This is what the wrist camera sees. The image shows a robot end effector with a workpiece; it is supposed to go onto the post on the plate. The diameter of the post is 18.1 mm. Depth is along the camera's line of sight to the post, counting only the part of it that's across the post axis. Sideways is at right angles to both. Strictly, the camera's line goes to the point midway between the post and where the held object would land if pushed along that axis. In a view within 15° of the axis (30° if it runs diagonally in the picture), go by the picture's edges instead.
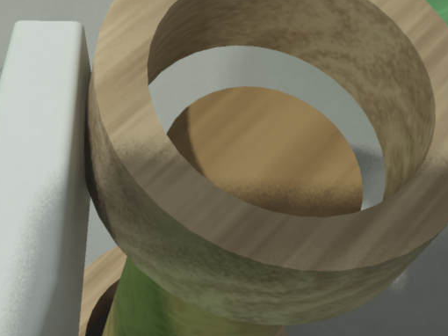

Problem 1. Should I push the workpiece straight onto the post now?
Yes. It's lined up and straight, so slide it straight on.

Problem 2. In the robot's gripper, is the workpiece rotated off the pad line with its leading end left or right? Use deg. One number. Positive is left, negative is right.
11
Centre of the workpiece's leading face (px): (258, 153)
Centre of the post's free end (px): (262, 173)
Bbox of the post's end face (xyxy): [160, 86, 362, 271]
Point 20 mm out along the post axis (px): (331, 39)
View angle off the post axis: 32 deg
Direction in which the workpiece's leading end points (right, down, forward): [-0.16, 0.54, 0.83]
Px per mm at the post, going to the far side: 9.8
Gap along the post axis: 1.9 mm
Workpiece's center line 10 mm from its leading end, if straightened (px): (289, 90)
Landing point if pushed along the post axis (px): (253, 163)
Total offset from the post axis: 1.2 mm
